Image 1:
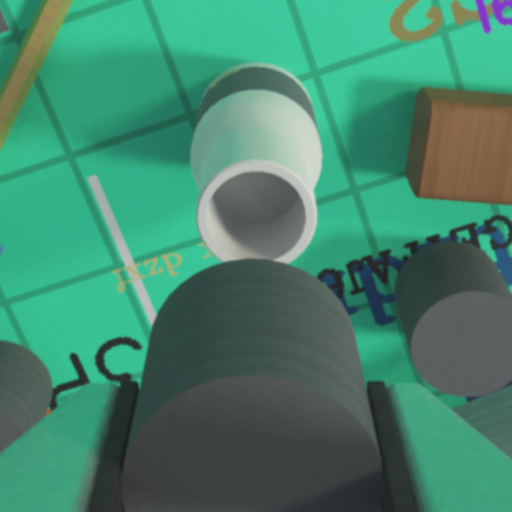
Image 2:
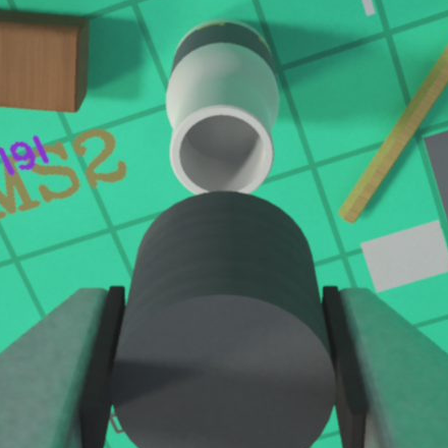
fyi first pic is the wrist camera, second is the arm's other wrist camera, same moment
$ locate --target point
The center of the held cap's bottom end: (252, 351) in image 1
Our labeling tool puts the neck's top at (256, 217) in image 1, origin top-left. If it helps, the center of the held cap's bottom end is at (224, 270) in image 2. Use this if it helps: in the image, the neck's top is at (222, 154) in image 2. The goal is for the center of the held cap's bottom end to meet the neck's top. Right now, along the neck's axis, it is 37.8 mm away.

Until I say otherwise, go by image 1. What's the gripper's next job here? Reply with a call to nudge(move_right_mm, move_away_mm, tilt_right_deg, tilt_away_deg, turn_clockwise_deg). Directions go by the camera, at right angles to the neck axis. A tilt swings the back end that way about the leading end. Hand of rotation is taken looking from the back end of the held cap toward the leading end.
nudge(0.5, -0.2, 0, 0, 0)
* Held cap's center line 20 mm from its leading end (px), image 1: (252, 466)
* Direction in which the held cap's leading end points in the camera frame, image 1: [0.00, -0.31, 0.95]
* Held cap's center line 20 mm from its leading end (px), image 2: (223, 371)
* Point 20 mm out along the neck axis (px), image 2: (221, 208)
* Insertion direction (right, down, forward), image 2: [0.00, -0.31, 0.95]
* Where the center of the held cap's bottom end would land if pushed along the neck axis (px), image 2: (224, 153)
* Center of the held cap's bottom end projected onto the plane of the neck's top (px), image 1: (253, 219)
